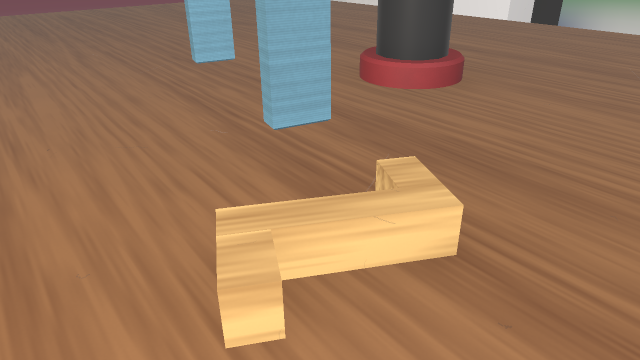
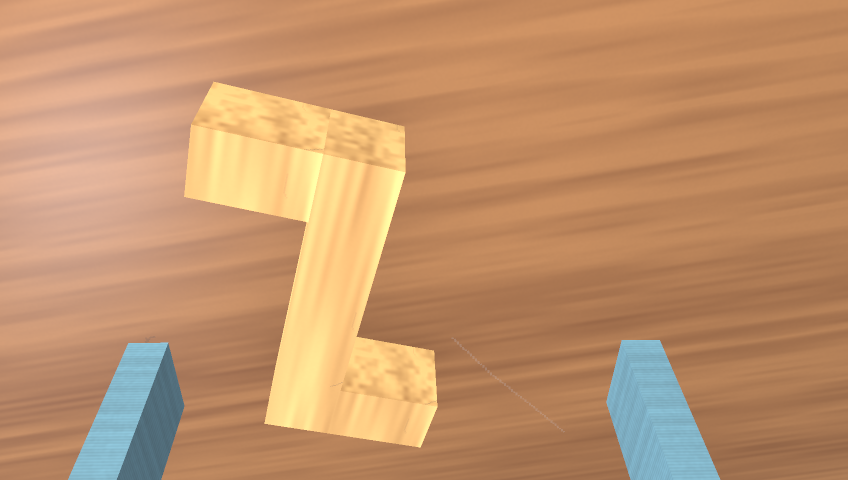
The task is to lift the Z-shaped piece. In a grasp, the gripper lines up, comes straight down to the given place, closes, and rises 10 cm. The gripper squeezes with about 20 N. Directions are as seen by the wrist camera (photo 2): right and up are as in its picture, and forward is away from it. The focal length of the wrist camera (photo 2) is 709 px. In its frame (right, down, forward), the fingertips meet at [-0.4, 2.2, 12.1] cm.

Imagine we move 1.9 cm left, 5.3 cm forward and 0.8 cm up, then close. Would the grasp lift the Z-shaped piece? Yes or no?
Yes

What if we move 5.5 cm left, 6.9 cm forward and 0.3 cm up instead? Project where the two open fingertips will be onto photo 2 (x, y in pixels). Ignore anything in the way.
[62, 314] and [341, 313]

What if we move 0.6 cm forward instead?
[189, 366] and [604, 363]
